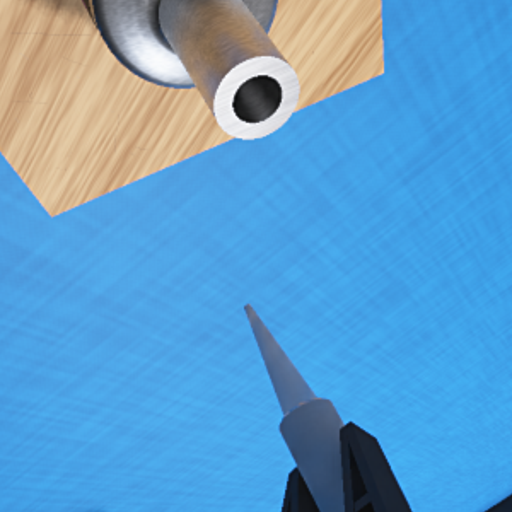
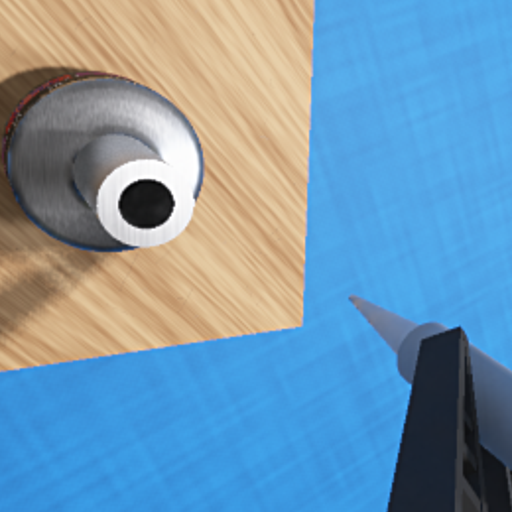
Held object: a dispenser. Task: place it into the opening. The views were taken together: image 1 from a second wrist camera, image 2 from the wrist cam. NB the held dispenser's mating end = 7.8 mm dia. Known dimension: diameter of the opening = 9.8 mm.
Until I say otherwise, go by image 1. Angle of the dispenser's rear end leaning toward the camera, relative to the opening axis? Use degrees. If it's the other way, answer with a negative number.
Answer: 0
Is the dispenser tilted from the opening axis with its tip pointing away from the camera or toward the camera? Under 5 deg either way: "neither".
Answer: neither
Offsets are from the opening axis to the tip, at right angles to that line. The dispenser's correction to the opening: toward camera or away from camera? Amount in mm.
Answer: Toward camera, 32 mm.
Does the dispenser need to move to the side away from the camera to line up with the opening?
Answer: No
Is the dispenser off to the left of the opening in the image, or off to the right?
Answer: It's off to the left.
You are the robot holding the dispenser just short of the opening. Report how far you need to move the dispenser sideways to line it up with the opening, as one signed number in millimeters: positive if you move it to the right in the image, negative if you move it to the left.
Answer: +22 mm
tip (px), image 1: x=247, y=306
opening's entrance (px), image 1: x=257, y=100
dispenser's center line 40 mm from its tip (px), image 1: x=330, y=463
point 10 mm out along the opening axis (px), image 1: x=280, y=134
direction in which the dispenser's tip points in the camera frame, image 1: [-0.47, -0.77, 0.44]
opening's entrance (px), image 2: x=147, y=204
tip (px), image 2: x=352, y=297
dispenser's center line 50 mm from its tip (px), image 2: x=496, y=406
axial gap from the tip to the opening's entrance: 15 mm
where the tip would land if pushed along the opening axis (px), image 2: x=321, y=274
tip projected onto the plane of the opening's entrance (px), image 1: x=220, y=256
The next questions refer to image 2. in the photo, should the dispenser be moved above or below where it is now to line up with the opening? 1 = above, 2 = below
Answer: 1
